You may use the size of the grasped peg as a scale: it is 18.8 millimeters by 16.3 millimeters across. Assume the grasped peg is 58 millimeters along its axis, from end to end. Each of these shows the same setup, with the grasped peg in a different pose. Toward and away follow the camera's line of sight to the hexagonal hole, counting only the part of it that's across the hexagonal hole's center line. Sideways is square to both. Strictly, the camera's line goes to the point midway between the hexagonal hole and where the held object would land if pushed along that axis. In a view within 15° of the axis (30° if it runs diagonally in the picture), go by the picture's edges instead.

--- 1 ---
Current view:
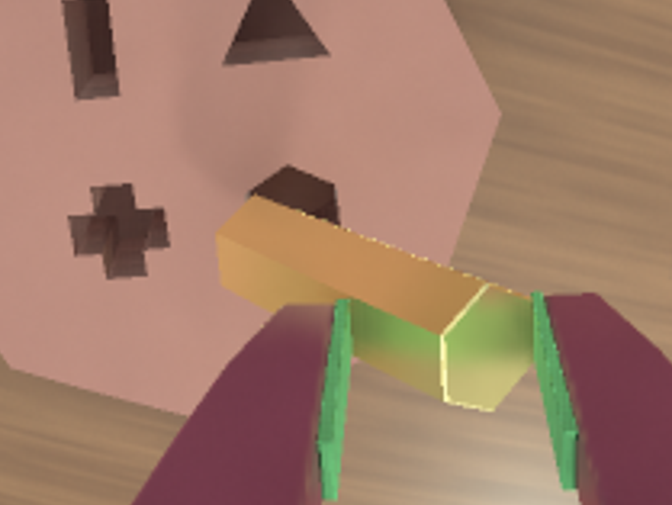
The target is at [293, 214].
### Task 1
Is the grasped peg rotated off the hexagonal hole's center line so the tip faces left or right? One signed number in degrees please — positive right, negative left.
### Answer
-32
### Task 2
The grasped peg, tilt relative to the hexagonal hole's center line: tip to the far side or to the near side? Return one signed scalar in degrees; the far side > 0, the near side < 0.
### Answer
5
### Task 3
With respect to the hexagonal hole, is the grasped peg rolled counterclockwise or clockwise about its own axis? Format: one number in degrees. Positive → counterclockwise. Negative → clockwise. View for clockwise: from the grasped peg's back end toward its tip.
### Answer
-2
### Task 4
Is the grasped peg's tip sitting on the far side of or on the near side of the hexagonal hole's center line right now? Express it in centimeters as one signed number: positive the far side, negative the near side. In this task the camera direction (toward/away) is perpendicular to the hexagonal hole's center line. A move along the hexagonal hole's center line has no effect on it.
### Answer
0.13
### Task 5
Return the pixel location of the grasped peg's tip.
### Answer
[258, 246]
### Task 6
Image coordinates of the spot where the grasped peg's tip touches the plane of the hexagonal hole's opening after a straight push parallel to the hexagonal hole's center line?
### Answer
[259, 221]

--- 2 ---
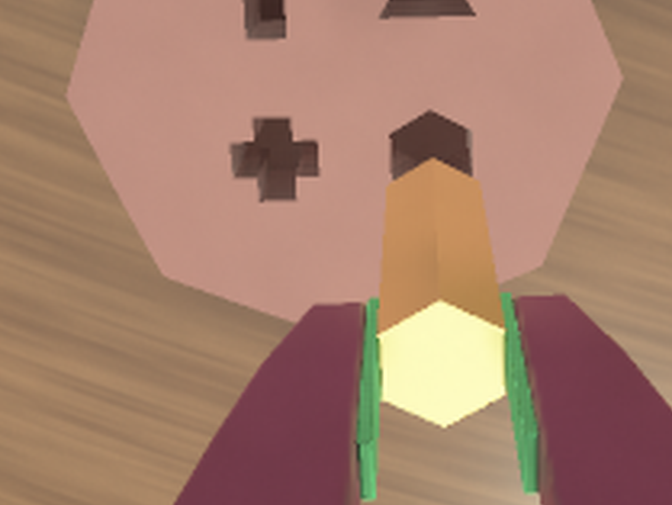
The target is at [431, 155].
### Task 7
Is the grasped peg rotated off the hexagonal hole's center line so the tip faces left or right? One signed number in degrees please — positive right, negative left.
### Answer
0
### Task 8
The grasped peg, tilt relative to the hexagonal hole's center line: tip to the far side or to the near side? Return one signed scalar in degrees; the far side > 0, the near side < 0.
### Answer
0
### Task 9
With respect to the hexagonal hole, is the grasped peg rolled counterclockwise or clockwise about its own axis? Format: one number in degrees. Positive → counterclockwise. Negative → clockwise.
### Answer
0
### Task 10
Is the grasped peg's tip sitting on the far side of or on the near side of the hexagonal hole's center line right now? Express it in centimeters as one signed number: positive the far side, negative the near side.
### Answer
0.00
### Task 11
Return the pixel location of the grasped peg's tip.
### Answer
[434, 207]
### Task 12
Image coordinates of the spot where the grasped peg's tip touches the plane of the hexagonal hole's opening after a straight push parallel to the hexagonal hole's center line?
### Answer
[431, 155]

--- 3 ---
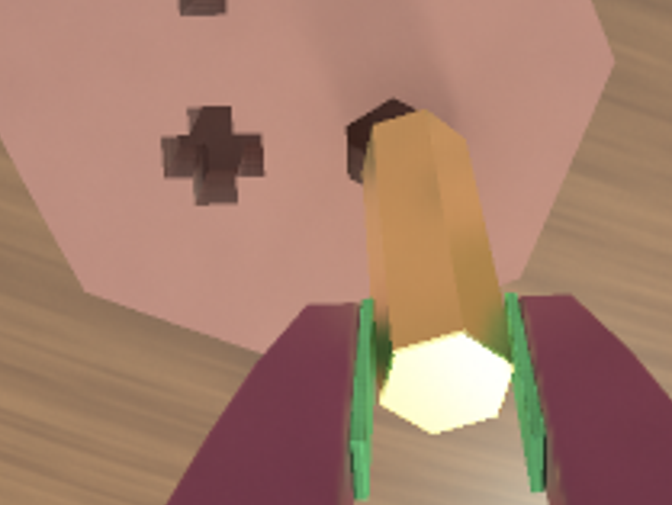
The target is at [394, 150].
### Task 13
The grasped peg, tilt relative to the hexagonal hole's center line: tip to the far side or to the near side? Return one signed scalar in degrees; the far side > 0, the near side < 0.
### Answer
-14
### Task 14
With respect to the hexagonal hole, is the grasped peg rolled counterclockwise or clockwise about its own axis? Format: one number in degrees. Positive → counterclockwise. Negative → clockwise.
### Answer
-13
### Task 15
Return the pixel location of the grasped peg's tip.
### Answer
[413, 154]
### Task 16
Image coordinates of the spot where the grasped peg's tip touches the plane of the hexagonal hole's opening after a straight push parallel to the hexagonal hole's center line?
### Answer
[412, 149]

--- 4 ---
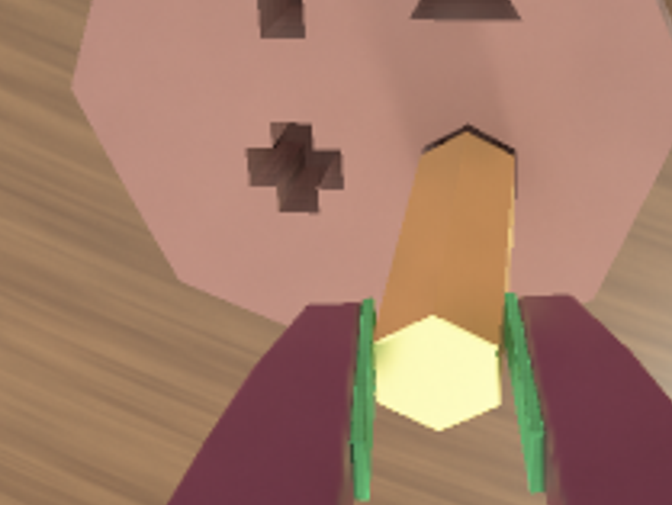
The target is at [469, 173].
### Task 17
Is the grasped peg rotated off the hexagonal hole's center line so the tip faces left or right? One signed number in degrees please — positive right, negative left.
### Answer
-2
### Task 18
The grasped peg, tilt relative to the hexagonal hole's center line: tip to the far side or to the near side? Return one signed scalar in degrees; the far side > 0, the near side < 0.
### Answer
0
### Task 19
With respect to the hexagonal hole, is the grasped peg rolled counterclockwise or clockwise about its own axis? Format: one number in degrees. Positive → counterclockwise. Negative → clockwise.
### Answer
0
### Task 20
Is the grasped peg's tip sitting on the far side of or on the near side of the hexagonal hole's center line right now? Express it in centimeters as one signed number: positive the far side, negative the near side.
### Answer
-0.01
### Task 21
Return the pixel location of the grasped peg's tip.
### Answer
[468, 180]
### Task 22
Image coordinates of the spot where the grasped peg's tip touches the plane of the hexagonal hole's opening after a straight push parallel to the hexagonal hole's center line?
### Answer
[469, 173]

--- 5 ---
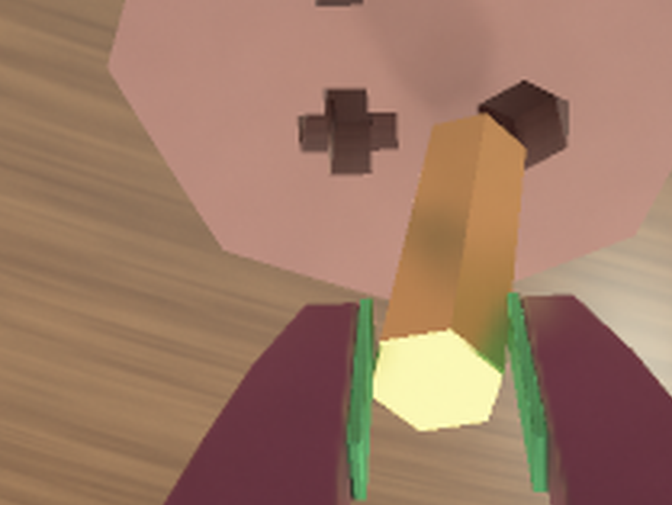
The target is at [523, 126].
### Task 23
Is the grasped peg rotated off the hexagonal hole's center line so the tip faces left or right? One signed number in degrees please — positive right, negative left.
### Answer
8
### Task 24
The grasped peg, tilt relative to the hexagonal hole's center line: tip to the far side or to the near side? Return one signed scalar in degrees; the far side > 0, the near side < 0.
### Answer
1
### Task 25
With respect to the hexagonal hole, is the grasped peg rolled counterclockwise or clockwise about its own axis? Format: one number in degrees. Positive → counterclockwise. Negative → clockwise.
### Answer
-14
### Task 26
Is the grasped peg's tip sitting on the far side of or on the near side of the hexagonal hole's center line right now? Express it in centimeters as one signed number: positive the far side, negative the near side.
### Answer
-0.17
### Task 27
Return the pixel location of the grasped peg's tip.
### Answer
[473, 158]
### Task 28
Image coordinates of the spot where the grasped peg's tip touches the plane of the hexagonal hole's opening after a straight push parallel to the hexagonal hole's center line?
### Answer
[470, 126]

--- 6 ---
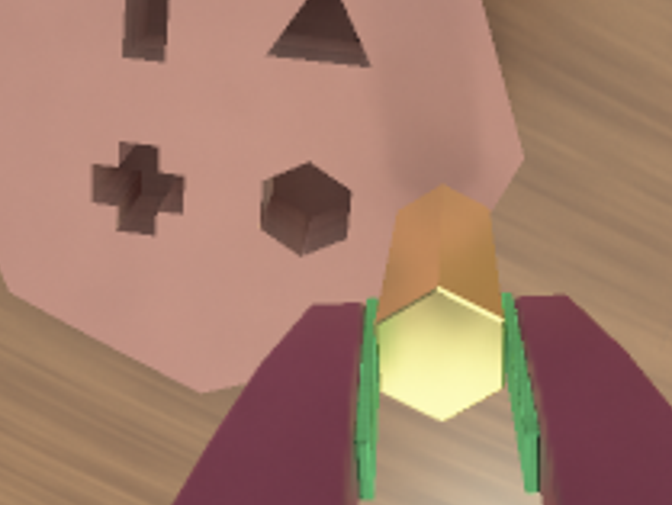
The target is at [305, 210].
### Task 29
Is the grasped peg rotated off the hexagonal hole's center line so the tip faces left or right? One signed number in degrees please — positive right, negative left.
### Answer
3
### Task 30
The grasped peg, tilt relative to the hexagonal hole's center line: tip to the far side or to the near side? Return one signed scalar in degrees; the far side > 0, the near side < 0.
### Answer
6
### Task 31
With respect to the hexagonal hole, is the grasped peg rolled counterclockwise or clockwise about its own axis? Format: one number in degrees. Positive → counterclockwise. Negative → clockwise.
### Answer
9
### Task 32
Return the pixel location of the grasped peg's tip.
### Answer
[444, 234]
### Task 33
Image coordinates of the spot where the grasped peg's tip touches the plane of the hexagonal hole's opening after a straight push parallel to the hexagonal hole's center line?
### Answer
[443, 216]

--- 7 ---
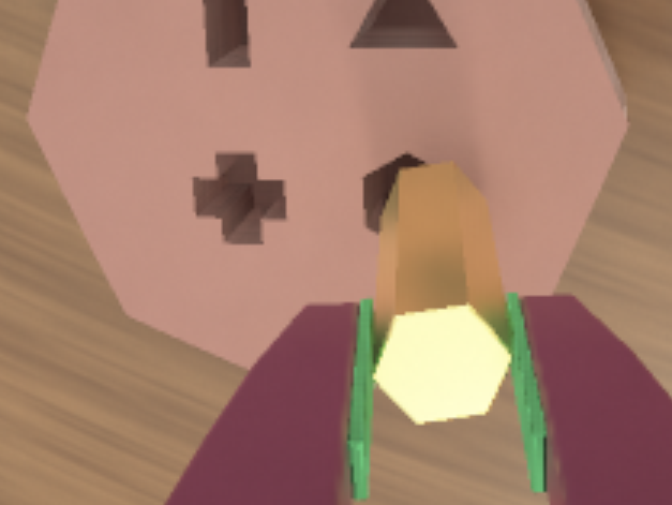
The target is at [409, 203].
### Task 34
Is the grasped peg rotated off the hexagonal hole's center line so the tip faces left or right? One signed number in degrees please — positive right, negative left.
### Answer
-8
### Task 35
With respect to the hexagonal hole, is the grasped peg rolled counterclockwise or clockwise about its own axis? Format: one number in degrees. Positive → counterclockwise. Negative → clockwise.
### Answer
-23
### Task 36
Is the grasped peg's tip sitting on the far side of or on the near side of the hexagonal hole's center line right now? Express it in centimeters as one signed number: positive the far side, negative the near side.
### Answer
-0.22
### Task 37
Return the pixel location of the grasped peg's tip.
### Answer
[434, 207]
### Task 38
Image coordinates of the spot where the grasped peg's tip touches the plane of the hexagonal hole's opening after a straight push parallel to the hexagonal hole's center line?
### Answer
[436, 202]

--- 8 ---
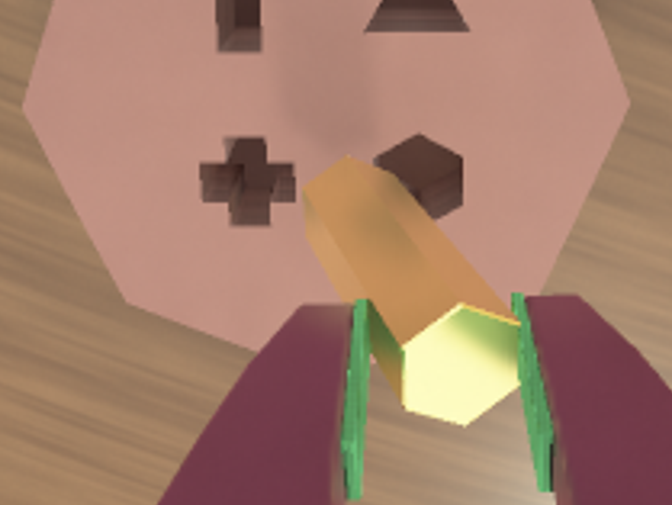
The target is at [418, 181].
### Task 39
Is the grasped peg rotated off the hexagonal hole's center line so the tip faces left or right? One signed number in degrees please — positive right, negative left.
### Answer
-18
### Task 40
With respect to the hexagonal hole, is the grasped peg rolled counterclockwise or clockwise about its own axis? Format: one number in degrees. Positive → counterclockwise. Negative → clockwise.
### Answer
2
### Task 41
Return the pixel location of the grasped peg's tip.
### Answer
[349, 204]
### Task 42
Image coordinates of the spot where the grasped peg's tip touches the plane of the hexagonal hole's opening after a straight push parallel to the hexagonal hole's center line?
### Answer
[352, 178]
